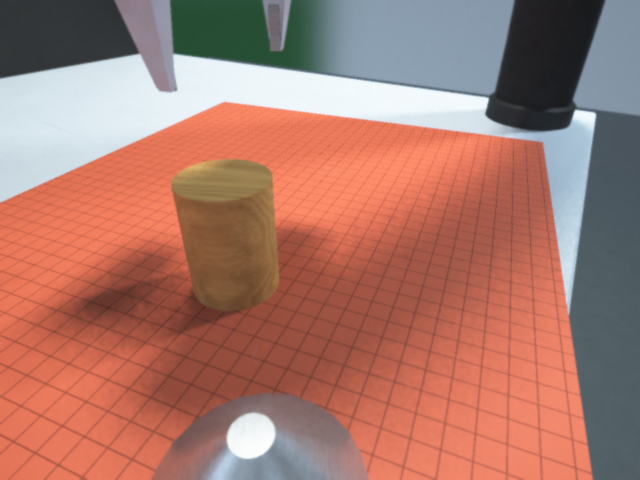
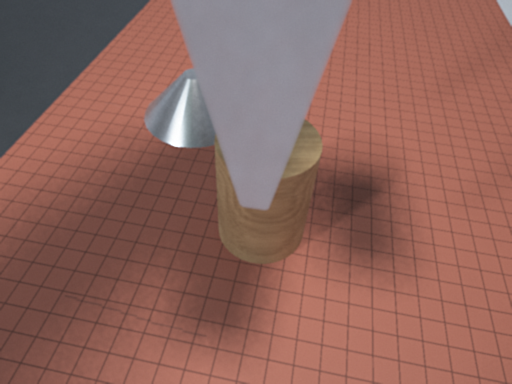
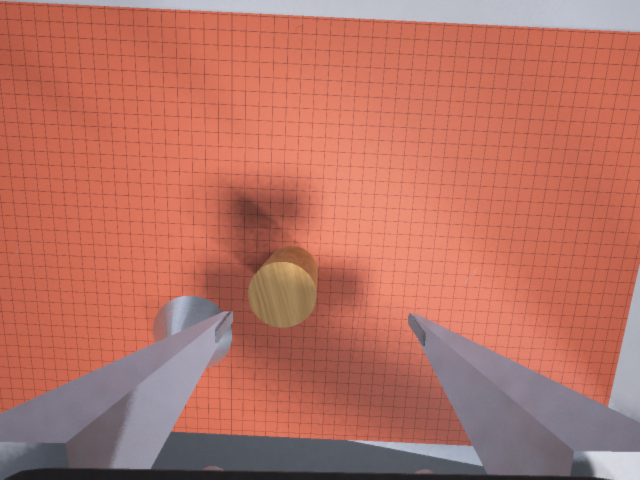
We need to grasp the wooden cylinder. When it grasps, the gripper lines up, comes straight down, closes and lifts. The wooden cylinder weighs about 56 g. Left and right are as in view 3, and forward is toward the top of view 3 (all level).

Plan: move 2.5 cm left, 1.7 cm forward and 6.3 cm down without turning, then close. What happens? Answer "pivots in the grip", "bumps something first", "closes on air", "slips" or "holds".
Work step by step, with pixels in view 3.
Open fingertips: (223, 256) and (347, 258)
Their height above the table: 4.0 cm
Way in: clear.
The fingers overlap it by 2.0 cm from their tips.
They meet a corner or a slope.
That's too steep for friction to hold.
Answer: slips

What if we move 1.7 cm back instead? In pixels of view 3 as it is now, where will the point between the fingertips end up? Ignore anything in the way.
(320, 349)

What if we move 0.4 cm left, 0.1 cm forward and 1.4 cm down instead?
(312, 304)
